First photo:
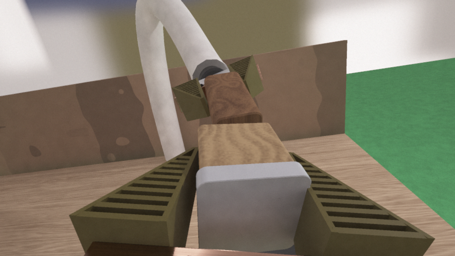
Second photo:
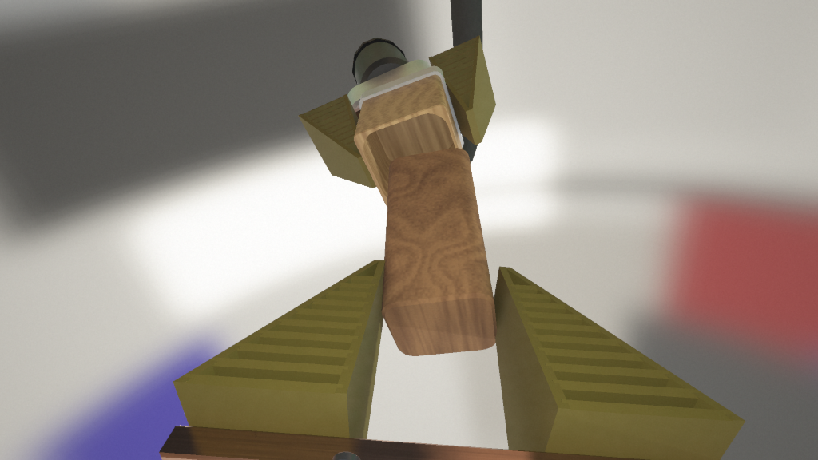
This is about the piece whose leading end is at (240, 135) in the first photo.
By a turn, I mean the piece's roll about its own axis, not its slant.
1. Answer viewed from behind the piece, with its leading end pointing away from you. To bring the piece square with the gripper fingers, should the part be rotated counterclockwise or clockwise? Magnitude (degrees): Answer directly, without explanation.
12° clockwise

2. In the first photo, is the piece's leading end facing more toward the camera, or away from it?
toward

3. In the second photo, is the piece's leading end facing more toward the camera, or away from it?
away

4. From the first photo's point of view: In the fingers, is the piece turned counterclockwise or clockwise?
clockwise

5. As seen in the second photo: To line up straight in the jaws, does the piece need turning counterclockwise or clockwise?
clockwise
